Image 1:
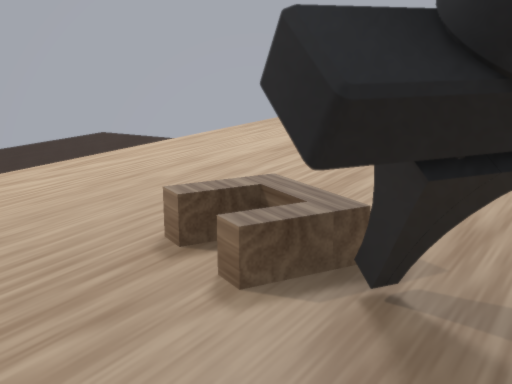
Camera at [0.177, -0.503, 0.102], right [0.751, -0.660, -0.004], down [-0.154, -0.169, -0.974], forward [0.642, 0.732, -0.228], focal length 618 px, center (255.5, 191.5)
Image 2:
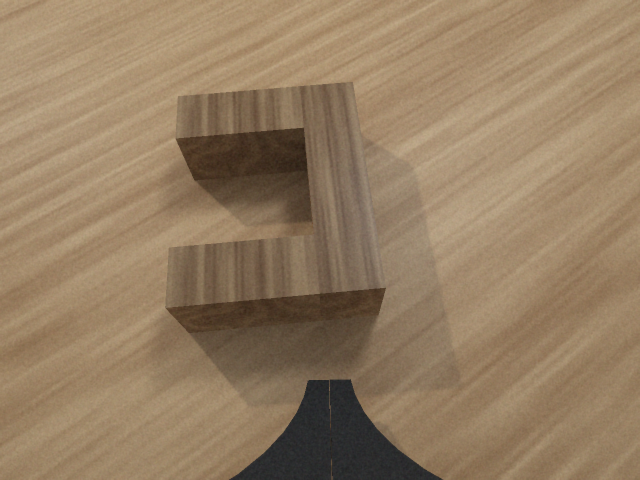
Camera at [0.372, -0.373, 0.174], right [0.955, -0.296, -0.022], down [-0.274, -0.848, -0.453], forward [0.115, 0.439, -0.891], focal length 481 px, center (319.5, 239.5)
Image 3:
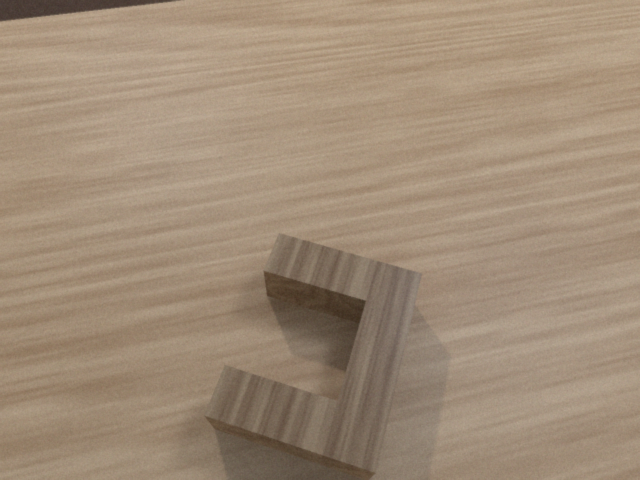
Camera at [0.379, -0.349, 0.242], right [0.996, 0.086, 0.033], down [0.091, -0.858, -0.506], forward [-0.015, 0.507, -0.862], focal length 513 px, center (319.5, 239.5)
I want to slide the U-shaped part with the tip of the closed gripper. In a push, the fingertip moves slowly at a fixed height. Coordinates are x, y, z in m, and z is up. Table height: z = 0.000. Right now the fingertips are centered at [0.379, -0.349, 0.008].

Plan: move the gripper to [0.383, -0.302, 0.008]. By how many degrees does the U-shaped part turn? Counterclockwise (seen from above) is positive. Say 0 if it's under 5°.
0

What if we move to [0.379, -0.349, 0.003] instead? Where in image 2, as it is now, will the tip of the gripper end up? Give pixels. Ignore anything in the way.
[329, 402]

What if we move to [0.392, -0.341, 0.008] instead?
[358, 365]

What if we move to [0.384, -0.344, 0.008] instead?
[339, 380]
